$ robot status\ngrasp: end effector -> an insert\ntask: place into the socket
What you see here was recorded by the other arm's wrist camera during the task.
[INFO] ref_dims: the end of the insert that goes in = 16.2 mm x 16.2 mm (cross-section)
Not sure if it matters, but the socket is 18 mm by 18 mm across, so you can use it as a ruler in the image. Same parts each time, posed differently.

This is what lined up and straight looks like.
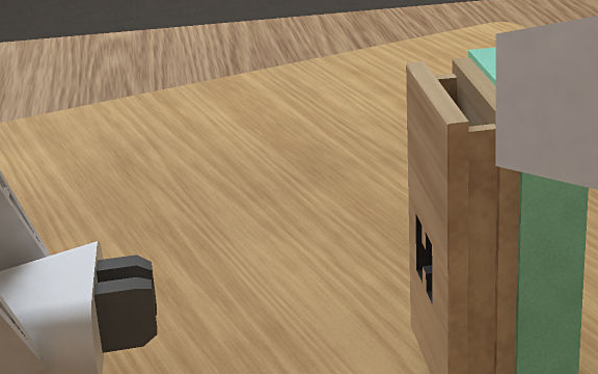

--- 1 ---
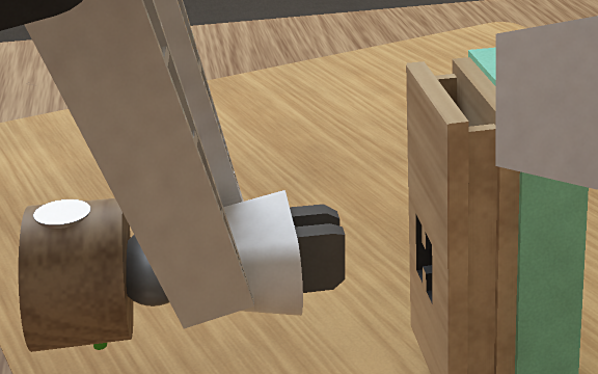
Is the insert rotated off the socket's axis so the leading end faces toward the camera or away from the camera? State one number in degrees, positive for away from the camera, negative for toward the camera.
+1
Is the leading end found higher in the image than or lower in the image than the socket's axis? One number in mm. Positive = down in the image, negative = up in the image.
-7
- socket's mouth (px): [423, 258]
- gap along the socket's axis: 21 mm

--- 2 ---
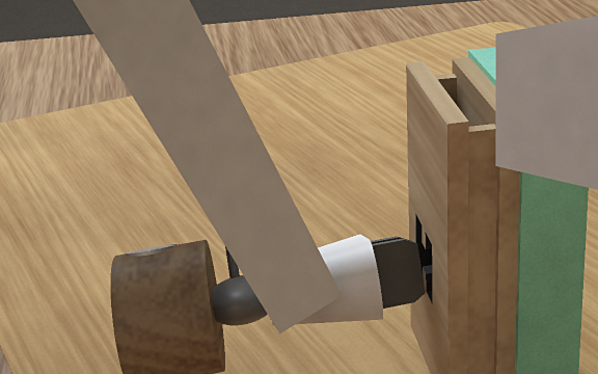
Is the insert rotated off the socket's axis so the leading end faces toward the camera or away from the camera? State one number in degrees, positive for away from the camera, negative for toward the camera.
-4
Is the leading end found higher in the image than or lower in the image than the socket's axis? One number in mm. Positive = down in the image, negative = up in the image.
+2
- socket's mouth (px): [423, 258]
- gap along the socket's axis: 2 mm

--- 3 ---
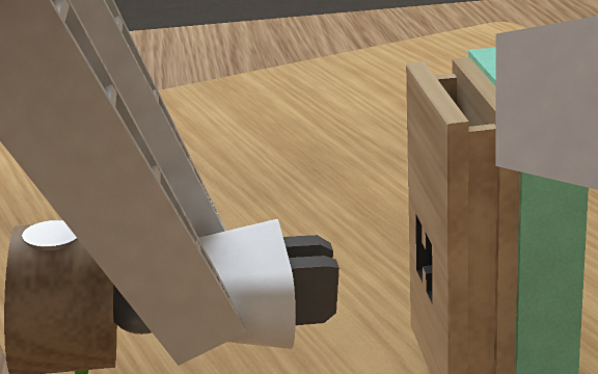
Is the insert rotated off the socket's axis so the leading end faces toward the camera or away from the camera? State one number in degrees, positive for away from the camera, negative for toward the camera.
+3
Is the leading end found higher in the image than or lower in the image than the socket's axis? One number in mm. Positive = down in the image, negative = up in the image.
+2
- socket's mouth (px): [423, 258]
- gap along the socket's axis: 25 mm

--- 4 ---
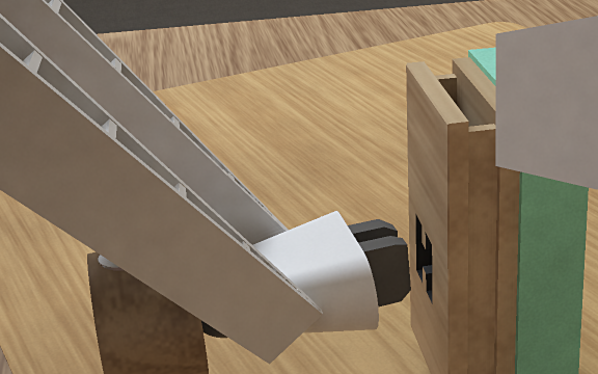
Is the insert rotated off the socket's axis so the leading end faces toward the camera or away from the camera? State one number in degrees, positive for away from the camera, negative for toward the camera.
+3
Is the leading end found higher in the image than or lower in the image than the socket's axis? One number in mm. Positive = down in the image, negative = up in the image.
-1
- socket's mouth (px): [423, 258]
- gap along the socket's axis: 7 mm

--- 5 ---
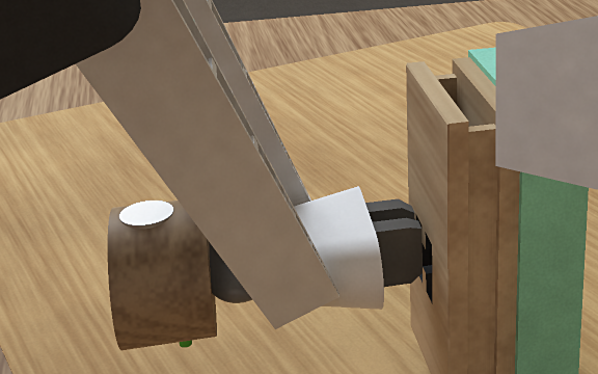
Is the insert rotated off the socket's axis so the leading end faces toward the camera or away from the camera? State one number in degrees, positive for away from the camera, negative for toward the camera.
-2
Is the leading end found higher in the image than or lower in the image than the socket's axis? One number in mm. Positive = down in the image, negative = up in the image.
-5
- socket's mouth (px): [423, 258]
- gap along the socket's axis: 2 mm
